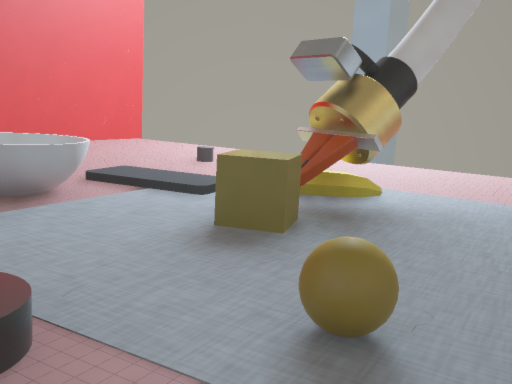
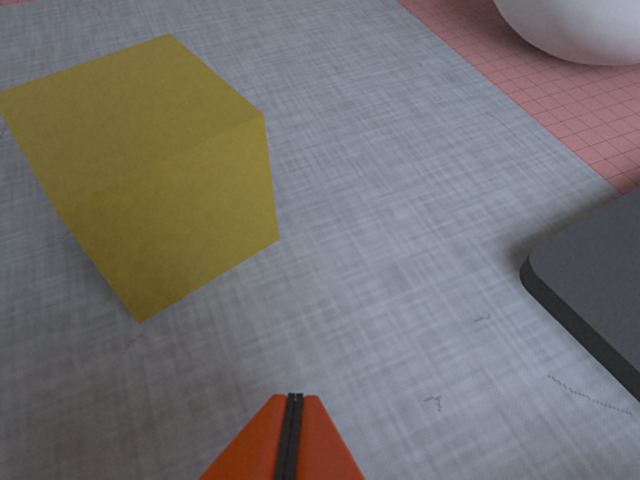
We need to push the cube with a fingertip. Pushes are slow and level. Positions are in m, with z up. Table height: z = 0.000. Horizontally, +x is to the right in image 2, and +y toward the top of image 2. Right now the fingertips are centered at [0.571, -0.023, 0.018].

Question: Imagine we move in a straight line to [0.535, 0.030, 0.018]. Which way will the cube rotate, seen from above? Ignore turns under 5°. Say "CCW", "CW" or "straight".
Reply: straight
